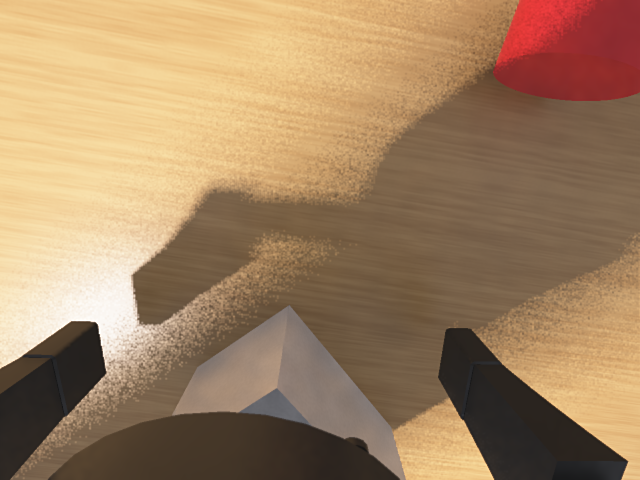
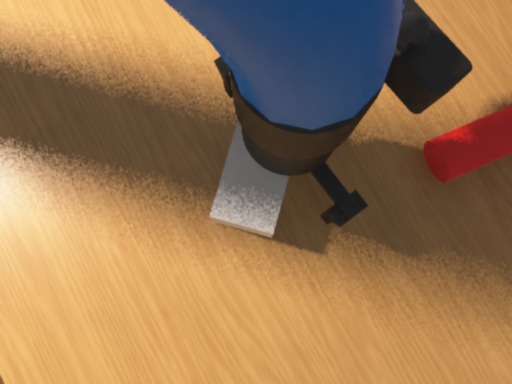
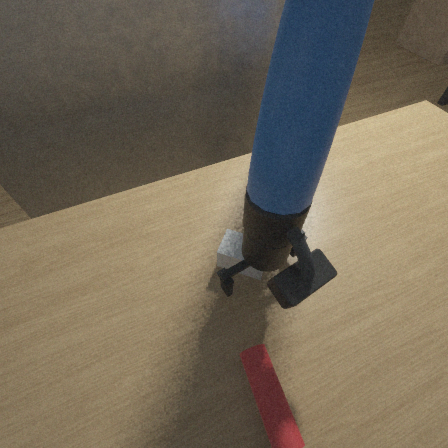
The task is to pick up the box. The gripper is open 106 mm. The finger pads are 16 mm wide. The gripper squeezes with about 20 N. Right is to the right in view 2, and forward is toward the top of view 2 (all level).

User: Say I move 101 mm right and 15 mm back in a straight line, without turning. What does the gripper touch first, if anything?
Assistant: Nothing
